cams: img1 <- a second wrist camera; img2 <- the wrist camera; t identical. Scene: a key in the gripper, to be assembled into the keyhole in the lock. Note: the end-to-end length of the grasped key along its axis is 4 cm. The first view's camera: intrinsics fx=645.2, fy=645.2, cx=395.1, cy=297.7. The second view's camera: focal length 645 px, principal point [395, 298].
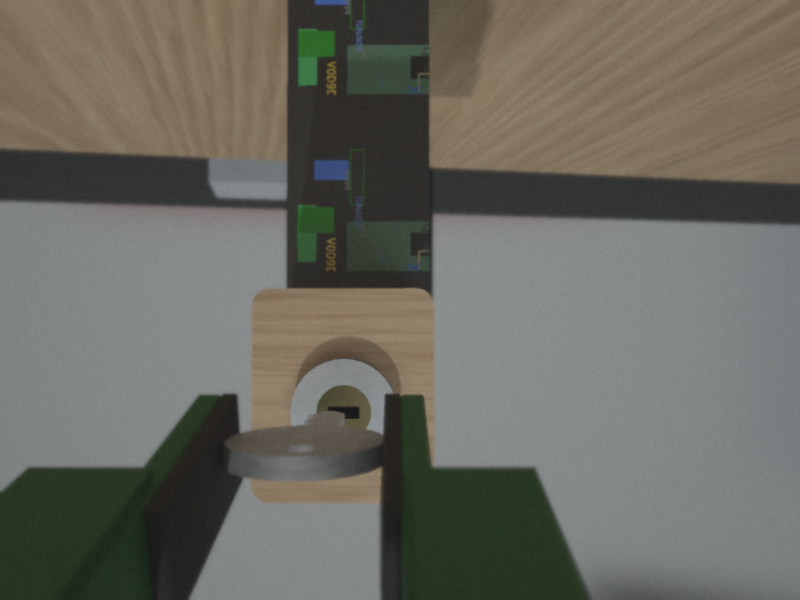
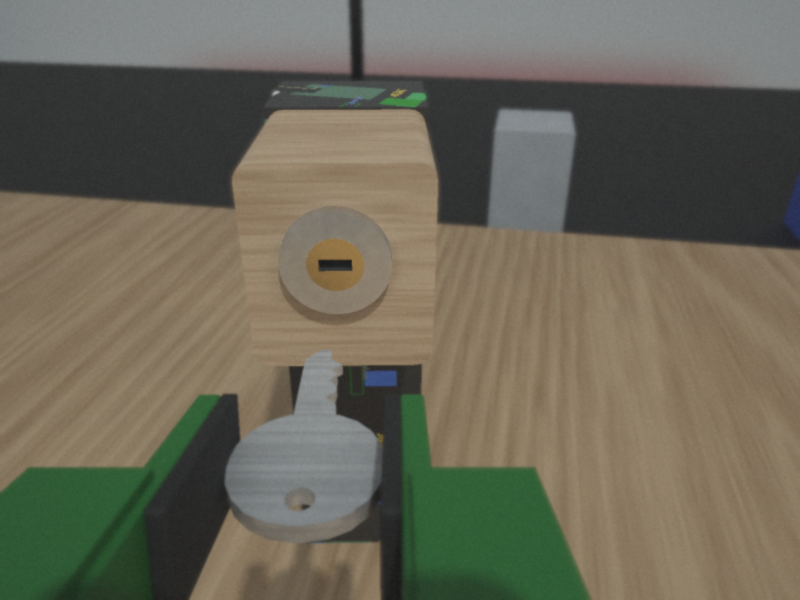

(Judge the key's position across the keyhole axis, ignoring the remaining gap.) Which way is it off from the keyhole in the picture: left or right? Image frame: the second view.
Right
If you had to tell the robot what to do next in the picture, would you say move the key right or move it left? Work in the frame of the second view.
I'd say move it left.
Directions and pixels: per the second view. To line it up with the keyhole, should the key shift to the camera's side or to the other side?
the camera's side
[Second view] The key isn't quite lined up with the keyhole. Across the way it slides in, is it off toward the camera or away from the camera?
away
